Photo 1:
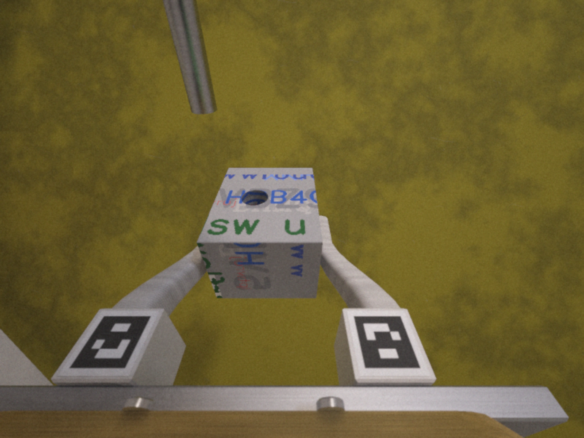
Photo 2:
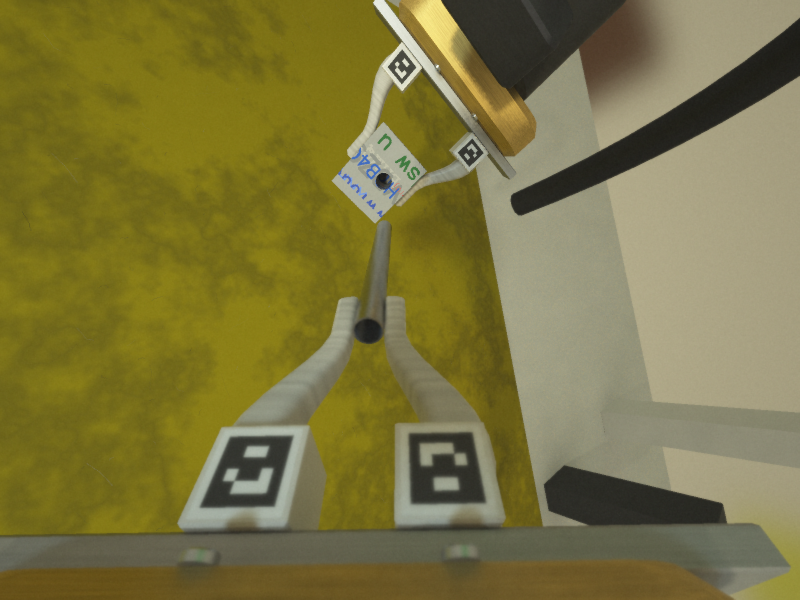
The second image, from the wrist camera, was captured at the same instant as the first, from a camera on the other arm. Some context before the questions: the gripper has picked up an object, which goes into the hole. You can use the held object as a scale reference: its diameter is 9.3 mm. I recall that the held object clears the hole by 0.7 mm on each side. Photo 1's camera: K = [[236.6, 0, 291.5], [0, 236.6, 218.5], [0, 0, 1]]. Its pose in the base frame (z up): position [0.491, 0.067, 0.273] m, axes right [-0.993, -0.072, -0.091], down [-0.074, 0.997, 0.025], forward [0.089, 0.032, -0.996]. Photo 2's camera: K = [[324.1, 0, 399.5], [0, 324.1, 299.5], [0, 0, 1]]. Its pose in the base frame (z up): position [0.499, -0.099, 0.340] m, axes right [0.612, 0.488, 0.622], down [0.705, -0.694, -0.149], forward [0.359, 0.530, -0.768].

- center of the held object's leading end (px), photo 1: (204, 110)
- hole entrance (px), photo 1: (254, 197)
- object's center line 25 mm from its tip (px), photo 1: (184, 22)
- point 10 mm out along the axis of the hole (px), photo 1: (252, 174)
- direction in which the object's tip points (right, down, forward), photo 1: [0.00, 0.77, 0.64]
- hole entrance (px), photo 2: (383, 181)
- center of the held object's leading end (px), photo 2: (384, 227)
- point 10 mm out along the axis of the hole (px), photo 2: (383, 183)
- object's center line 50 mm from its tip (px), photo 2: (380, 254)
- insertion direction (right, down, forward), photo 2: [0.00, -0.45, 0.89]
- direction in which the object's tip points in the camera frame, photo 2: [0.00, -0.45, 0.89]
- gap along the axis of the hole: 28 mm
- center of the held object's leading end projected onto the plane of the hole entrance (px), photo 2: (386, 217)
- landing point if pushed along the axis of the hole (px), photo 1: (219, 176)

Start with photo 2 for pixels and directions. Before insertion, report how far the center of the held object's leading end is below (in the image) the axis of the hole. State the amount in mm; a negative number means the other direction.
+24

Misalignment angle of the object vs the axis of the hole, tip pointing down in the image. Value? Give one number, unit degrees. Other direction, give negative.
0

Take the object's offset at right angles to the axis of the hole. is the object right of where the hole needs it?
yes

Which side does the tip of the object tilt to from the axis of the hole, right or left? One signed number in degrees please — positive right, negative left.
0

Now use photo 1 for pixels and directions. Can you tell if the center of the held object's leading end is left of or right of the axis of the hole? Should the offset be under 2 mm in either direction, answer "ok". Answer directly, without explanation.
left

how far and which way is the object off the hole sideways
13 mm left
